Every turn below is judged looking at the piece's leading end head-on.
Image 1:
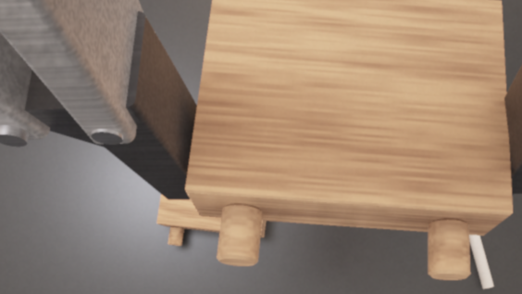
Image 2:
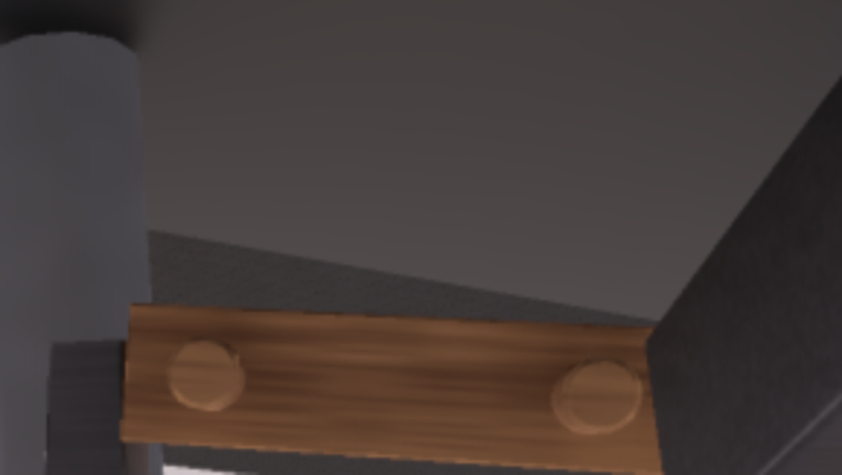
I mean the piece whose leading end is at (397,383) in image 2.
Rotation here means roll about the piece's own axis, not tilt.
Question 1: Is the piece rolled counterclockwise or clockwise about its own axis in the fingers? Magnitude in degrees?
6° clockwise
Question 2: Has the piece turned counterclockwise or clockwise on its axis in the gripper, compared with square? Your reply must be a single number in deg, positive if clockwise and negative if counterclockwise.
6
